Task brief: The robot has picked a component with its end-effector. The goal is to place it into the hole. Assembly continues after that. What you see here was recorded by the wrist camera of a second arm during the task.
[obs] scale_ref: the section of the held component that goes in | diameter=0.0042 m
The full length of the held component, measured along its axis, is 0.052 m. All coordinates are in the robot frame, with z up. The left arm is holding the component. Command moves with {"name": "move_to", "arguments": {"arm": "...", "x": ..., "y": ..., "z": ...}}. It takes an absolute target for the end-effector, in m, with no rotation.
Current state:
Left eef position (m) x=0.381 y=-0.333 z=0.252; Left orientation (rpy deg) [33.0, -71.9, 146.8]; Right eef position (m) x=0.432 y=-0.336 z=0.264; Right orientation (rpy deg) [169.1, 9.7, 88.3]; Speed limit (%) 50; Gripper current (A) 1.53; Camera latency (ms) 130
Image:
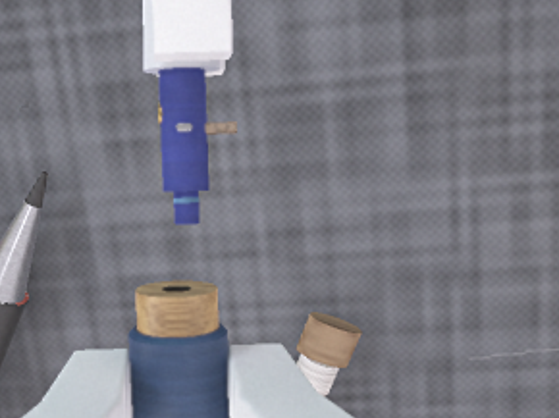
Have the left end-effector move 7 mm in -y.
{"name": "move_to", "arguments": {"arm": "left", "x": 0.381, "y": -0.340, "z": 0.252}}
